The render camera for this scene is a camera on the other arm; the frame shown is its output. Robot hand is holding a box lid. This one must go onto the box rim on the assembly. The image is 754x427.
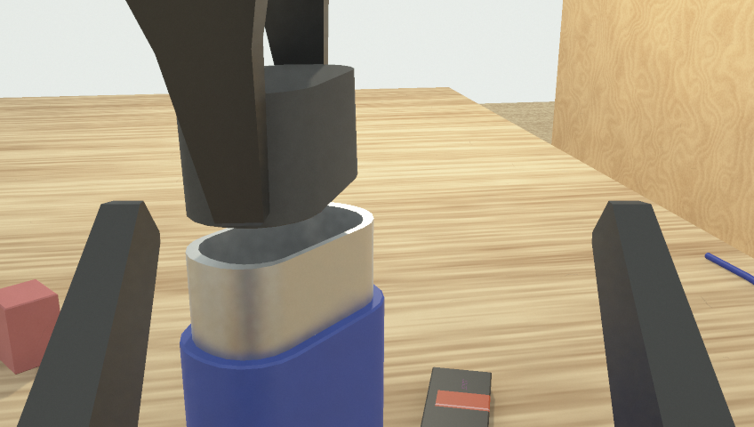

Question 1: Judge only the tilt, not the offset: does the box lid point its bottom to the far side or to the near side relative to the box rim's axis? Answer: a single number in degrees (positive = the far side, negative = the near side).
-2

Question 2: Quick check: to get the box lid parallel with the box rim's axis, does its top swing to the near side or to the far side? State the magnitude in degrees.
2° to the near side

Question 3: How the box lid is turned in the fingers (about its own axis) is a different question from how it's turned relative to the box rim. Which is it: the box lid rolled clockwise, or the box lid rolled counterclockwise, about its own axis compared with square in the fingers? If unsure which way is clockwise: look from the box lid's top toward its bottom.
Clockwise

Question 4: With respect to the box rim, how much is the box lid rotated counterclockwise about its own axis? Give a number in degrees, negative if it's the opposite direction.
23

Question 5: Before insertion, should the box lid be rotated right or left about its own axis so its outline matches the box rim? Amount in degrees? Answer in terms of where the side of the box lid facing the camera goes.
23° left

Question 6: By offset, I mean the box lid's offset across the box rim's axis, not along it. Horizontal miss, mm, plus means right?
-1 mm

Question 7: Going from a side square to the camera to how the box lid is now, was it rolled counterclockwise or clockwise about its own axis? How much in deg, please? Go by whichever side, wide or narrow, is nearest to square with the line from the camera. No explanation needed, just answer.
21° clockwise

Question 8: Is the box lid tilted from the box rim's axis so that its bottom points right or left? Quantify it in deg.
2° right

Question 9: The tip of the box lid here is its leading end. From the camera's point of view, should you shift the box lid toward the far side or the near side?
The far side

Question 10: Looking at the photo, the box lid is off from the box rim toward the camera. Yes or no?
Yes

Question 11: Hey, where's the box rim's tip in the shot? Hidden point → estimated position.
[285, 231]

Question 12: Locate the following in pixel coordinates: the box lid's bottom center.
[278, 192]

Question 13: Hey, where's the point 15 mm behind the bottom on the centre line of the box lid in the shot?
[275, 133]

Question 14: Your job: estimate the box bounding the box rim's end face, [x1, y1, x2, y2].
[187, 202, 373, 269]

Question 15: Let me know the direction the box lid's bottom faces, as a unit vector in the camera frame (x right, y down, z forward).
[0.03, 0.96, 0.29]

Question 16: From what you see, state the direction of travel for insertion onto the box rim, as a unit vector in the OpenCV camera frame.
[-0.01, 0.95, 0.31]

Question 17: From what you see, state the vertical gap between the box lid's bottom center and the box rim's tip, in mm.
11

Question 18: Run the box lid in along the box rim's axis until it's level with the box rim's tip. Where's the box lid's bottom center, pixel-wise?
[280, 234]
